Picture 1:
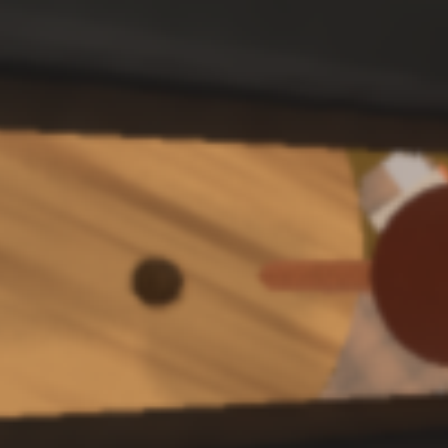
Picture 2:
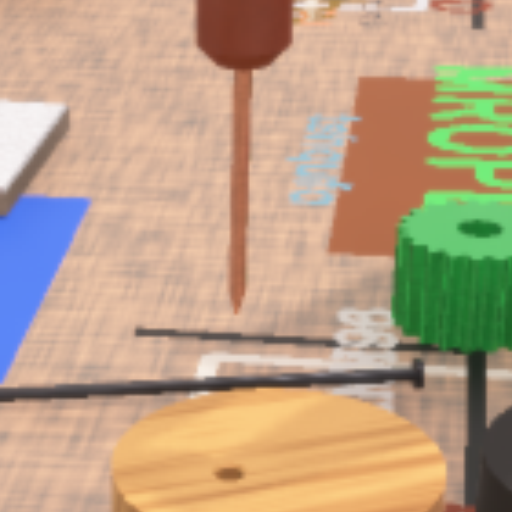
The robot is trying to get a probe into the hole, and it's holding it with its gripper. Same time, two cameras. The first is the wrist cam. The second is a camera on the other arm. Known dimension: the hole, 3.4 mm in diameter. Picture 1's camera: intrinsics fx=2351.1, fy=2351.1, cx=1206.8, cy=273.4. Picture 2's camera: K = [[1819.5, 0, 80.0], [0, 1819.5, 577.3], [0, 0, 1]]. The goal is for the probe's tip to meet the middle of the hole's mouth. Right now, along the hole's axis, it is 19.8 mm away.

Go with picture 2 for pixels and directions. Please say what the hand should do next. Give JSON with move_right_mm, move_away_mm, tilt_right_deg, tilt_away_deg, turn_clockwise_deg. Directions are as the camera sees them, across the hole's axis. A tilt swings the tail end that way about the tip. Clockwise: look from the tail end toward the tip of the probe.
{"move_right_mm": -0.4, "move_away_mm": 0.1, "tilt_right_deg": 0, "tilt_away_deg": 0, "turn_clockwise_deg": 0}
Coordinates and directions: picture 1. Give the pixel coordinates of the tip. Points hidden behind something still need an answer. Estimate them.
[259, 276]
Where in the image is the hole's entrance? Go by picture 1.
[159, 282]
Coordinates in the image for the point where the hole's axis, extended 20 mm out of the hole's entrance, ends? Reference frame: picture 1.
[263, 282]
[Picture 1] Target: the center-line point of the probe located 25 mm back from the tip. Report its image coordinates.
[424, 275]
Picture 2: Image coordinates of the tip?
[236, 314]
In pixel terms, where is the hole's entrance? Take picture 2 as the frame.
[229, 471]
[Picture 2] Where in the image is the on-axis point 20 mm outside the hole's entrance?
[233, 312]
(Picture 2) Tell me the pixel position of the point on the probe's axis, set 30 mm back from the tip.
[243, 41]
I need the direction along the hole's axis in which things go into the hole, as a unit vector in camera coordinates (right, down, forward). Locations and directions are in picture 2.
[0.02, 0.84, 0.54]
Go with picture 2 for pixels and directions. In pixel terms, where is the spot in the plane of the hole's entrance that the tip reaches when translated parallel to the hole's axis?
[232, 472]
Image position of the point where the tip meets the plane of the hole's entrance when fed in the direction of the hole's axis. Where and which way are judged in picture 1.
[156, 276]
